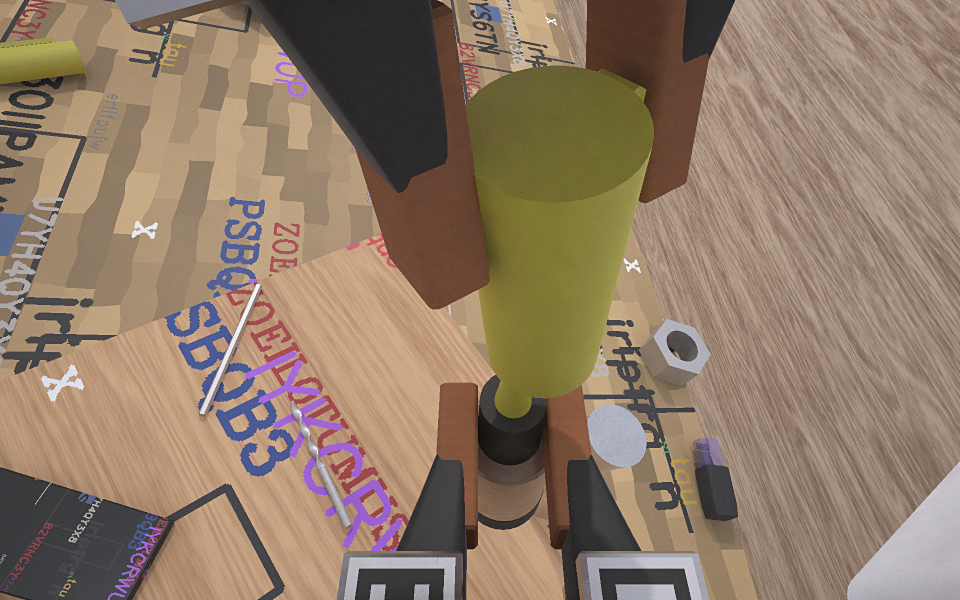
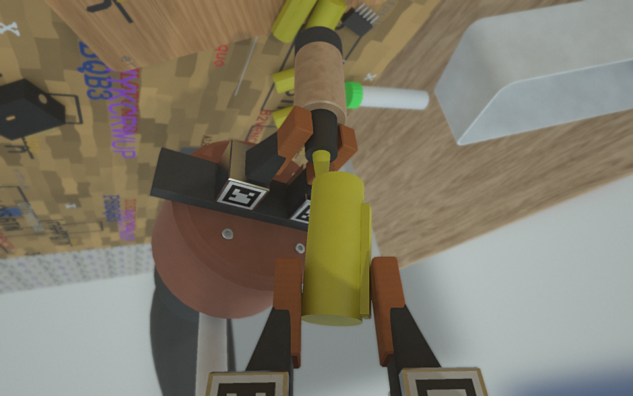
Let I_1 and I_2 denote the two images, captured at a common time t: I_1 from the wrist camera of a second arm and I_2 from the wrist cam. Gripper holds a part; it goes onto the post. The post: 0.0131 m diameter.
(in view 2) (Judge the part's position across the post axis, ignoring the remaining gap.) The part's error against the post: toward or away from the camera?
Toward

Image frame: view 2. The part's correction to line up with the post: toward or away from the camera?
Away

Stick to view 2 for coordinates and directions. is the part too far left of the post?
no

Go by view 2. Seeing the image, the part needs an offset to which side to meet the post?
The left

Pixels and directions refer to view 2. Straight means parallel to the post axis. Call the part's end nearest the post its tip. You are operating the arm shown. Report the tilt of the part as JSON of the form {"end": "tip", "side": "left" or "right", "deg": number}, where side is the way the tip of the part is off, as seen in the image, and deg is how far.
{"end": "tip", "side": "right", "deg": 5}
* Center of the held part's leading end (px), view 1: [541, 346]
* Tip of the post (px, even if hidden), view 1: [516, 373]
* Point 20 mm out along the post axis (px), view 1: [525, 304]
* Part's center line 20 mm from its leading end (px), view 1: [545, 278]
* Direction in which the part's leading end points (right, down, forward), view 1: [0.08, 0.52, 0.85]
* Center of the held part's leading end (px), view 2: [338, 184]
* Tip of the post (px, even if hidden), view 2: [322, 181]
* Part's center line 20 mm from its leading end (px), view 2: [335, 239]
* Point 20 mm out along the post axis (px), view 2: [323, 234]
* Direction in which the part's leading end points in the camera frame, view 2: [0.07, -0.87, 0.48]
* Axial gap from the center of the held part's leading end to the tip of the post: 2.2 mm
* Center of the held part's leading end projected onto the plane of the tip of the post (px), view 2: [337, 179]
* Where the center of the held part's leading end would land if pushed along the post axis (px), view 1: [540, 353]

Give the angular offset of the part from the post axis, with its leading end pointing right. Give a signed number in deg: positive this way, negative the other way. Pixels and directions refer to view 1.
4

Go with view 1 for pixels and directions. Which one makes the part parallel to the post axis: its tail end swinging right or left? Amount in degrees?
4° right
